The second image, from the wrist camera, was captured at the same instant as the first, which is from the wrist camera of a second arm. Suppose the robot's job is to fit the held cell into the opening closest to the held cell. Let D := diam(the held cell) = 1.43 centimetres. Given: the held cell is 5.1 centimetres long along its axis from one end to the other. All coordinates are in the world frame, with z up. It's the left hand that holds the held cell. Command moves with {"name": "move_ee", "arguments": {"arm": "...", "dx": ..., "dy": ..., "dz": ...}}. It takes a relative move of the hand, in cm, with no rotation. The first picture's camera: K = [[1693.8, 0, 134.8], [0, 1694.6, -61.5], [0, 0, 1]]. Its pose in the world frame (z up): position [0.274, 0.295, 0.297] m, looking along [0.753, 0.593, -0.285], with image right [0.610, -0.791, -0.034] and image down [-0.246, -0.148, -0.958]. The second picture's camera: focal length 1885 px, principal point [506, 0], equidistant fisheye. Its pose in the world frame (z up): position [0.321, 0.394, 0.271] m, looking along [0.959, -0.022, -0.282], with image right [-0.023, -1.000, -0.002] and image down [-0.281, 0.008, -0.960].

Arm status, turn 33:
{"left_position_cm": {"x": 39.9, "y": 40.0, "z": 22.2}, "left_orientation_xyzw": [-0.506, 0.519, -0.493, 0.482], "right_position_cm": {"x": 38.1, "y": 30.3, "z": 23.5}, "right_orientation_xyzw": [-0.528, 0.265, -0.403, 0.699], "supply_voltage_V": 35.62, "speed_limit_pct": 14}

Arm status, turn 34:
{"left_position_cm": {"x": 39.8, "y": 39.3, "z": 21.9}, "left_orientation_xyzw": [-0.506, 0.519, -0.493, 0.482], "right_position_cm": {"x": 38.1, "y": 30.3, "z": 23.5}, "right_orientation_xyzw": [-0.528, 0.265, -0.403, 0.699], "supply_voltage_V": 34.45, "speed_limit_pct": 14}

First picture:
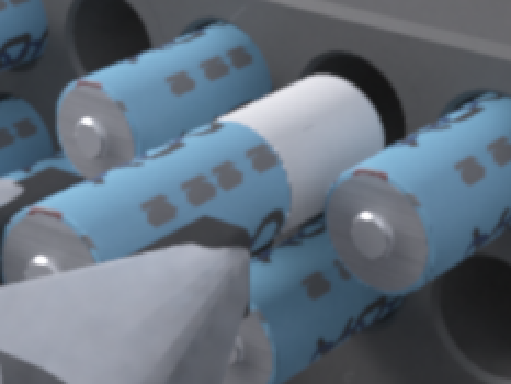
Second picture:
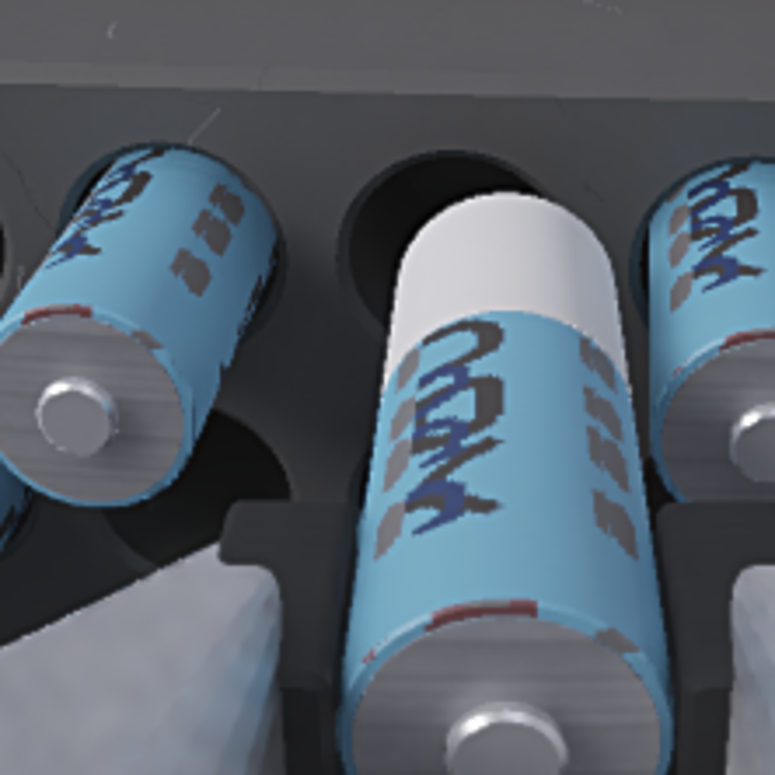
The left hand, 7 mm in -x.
{"name": "move_ee", "arguments": {"arm": "left", "dx": -0.7, "dy": 0.0, "dz": 0.0}}
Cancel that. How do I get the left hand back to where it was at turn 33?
{"name": "move_ee", "arguments": {"arm": "left", "dx": 0.1, "dy": 0.7, "dz": 0.3}}
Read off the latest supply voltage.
34.45 V
